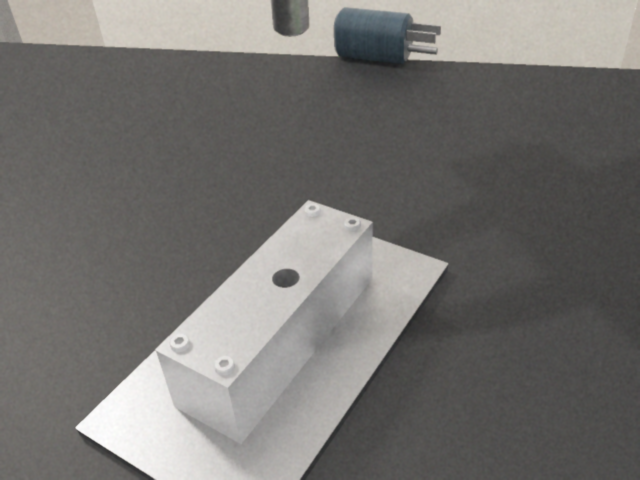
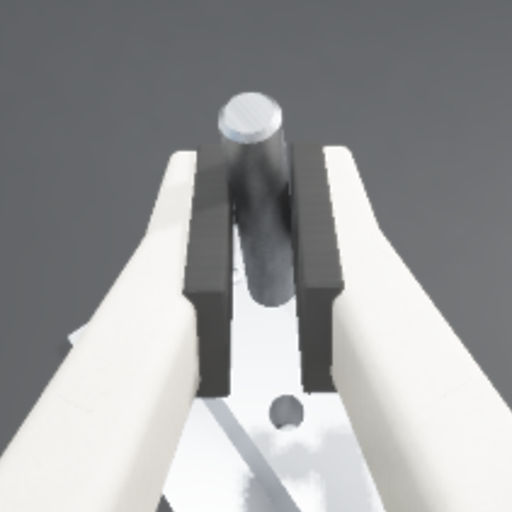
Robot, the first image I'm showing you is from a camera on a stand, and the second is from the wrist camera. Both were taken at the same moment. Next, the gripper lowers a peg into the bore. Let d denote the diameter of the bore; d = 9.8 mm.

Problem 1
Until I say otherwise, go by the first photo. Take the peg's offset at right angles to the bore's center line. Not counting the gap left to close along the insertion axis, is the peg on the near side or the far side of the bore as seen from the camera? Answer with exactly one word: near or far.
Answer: near

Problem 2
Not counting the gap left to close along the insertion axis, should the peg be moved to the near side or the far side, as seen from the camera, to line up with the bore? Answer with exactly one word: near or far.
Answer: far

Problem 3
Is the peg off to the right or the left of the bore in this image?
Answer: The right

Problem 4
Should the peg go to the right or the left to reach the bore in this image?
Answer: The left

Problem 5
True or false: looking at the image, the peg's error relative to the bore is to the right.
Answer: True
